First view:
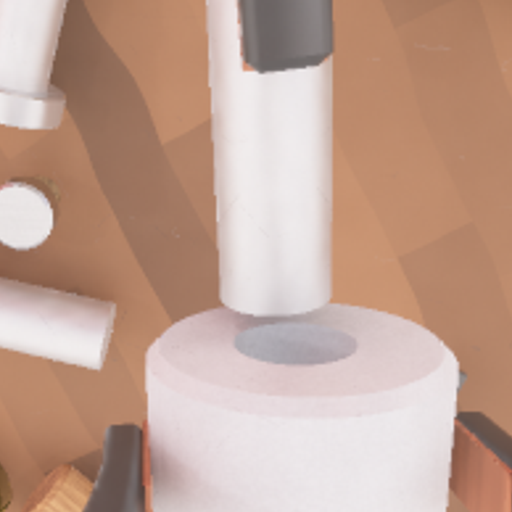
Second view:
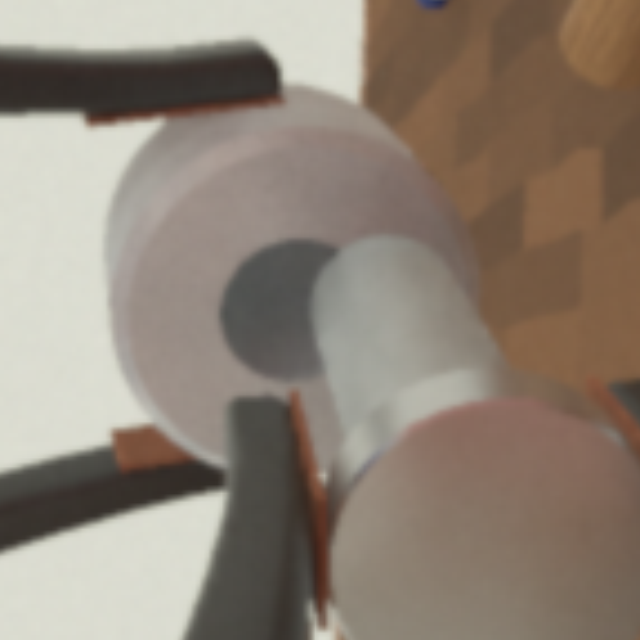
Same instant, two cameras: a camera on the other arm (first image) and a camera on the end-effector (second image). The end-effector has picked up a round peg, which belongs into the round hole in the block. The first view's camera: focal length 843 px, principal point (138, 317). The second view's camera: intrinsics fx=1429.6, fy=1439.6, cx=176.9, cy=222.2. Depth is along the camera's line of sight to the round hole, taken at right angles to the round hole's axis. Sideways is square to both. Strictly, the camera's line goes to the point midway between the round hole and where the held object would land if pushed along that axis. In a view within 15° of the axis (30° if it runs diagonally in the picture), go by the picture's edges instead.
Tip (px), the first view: (275, 295)
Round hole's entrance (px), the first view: (294, 342)
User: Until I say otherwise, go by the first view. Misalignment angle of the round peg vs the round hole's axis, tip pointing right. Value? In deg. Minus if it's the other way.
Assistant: 1.9
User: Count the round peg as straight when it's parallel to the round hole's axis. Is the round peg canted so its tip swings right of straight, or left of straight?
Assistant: Right
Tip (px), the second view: (384, 306)
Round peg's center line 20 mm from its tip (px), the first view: (273, 196)
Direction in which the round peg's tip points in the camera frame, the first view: [0.08, 0.92, 0.38]
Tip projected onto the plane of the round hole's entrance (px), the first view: (275, 322)
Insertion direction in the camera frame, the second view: [-0.08, -0.31, 0.95]
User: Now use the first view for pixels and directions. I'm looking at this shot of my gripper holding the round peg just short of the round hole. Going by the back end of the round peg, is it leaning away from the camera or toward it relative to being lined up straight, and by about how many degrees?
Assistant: Toward the camera, 4.4°
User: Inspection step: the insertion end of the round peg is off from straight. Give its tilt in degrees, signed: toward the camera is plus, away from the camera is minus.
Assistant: -4.4°
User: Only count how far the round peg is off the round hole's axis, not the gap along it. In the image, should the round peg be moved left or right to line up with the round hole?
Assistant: Right
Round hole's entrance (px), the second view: (295, 311)
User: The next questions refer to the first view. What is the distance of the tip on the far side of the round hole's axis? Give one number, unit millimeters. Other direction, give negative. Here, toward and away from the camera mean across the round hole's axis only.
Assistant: 12
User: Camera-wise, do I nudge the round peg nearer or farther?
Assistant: nearer
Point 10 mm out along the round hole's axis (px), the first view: (295, 291)
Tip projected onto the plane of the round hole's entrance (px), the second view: (375, 292)
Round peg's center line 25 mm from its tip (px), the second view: (412, 369)
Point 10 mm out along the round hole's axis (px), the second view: (307, 337)
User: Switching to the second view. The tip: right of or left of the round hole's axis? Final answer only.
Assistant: Right
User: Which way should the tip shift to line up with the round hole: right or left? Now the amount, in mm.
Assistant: 12 mm left
